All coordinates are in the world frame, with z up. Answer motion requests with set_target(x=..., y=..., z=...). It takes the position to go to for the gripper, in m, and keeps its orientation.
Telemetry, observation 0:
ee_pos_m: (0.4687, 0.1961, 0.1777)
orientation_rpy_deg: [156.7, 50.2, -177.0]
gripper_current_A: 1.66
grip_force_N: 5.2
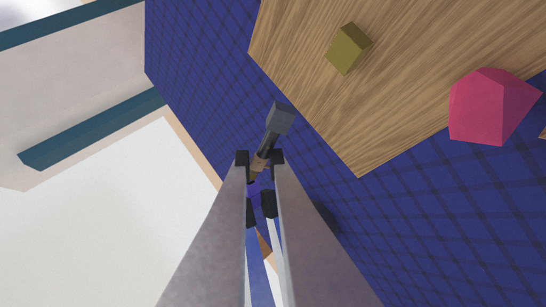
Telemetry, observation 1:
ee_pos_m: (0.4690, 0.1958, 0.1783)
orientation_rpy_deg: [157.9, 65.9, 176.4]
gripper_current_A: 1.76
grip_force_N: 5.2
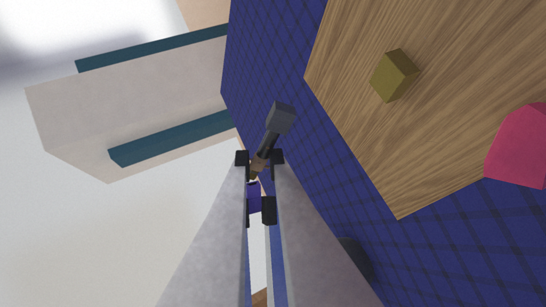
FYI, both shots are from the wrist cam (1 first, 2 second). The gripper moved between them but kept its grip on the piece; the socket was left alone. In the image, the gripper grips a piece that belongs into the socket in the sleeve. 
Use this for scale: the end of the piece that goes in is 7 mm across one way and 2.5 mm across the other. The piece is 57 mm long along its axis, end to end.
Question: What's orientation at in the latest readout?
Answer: [157.9, 65.9, 176.4]
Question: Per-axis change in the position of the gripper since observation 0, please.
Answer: (0.0003, -0.0003, 0.0006)
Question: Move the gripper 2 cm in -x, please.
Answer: set_target(x=0.4490, y=0.1958, z=0.1783)
